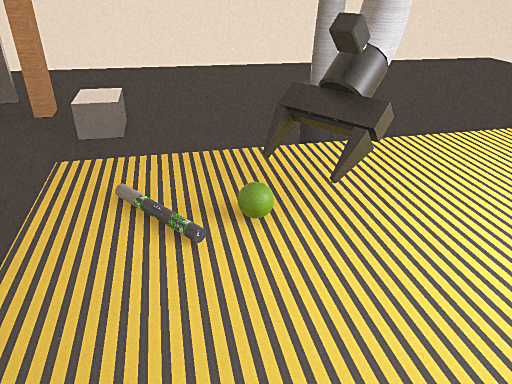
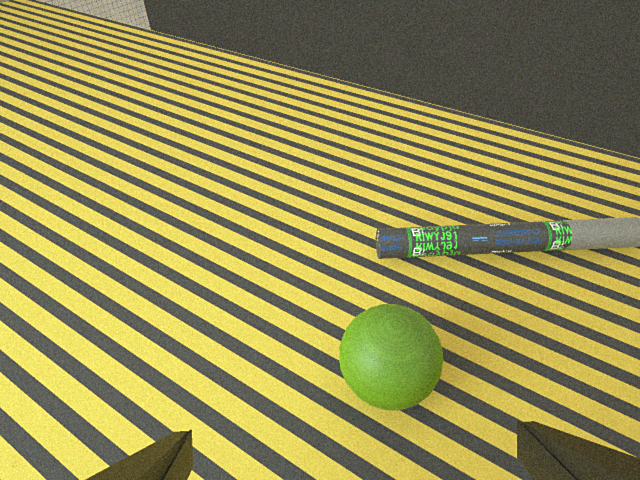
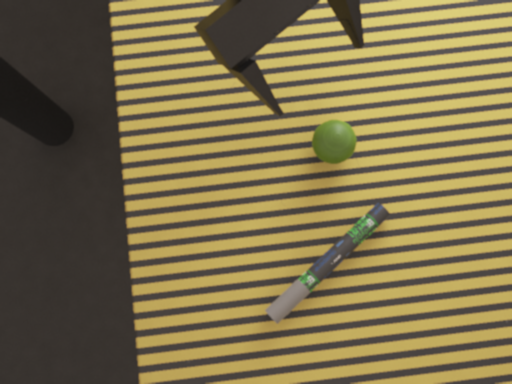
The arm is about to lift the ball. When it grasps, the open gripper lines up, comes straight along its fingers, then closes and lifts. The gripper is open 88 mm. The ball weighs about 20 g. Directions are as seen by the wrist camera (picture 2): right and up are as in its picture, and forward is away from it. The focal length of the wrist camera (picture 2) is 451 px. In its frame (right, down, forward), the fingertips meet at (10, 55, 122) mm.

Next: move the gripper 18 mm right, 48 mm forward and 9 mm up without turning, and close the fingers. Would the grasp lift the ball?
Yes

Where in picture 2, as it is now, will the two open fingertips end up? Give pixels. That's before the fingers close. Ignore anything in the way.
(275, 364) and (508, 358)

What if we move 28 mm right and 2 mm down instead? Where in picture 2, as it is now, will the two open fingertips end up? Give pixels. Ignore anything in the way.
(298, 454) and (621, 445)
